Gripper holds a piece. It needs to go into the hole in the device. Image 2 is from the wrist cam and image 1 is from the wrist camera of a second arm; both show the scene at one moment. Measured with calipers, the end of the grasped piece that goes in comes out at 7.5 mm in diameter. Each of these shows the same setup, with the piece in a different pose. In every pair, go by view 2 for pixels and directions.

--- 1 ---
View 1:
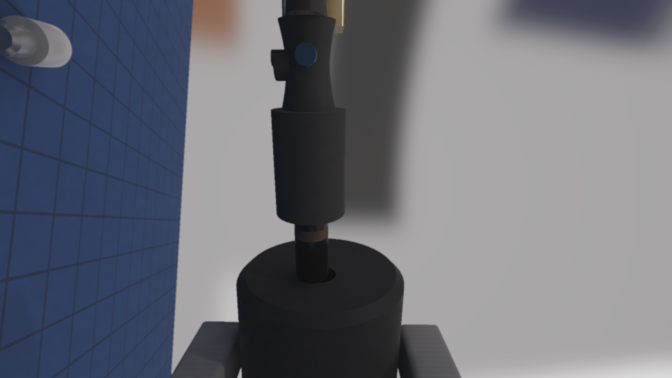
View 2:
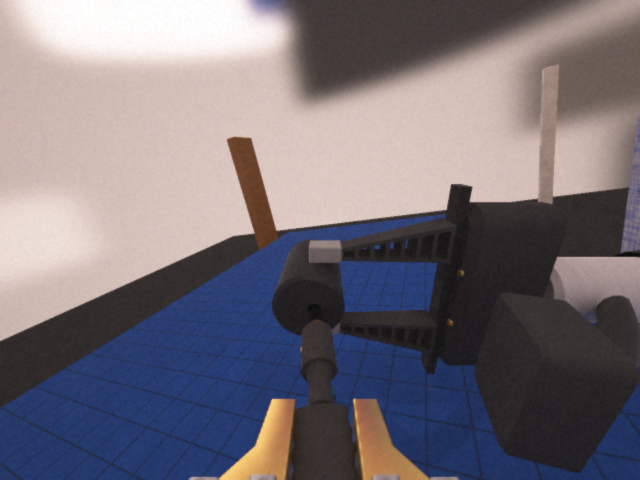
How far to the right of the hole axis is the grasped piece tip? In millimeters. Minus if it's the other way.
1
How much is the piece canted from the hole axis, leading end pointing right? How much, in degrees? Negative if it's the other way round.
-4
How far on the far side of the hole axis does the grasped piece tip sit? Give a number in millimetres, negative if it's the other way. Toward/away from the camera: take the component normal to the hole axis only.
2

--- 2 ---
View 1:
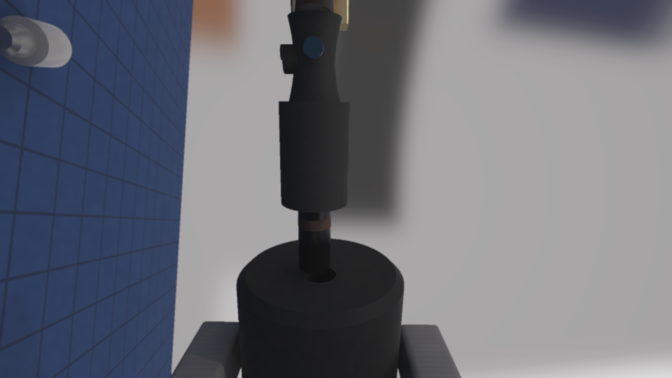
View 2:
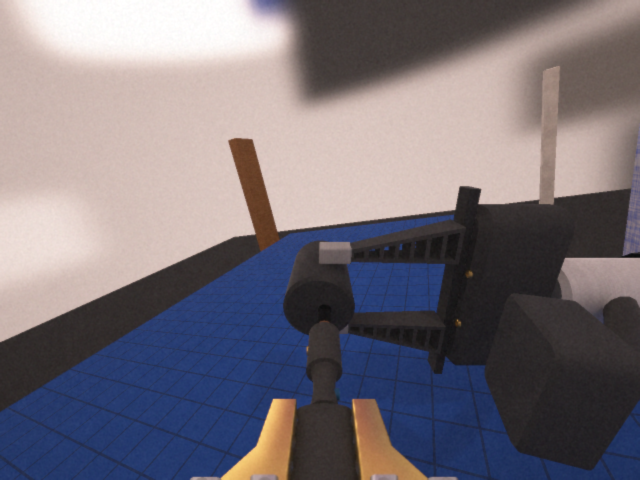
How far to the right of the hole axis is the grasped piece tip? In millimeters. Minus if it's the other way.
0
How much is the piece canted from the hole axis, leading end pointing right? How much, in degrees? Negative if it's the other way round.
0
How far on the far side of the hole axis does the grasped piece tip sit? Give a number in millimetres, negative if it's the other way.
1

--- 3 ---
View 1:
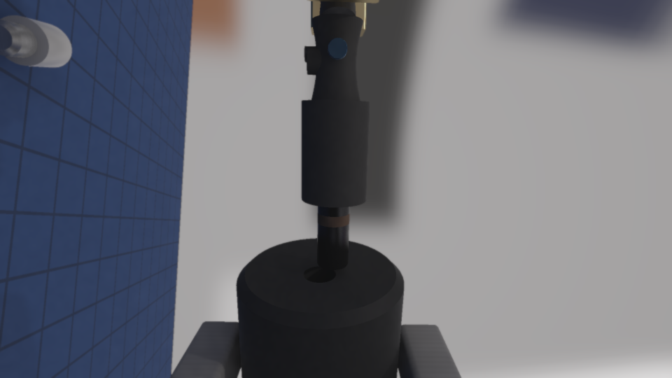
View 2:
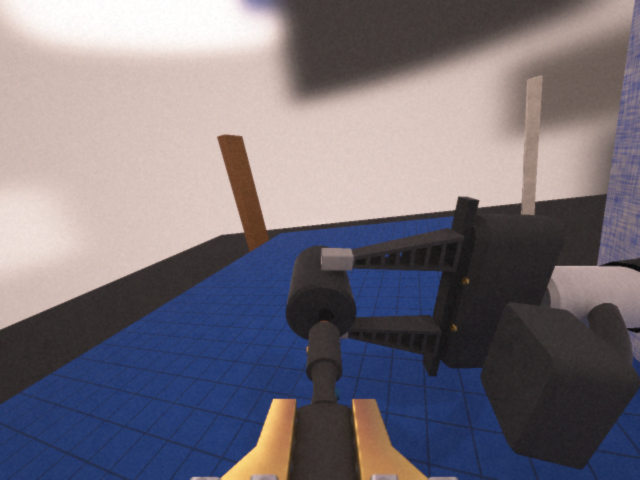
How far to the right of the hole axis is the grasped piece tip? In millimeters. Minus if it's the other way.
-1
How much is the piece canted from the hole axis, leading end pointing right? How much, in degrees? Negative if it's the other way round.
2
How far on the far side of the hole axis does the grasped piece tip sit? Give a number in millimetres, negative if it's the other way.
-3
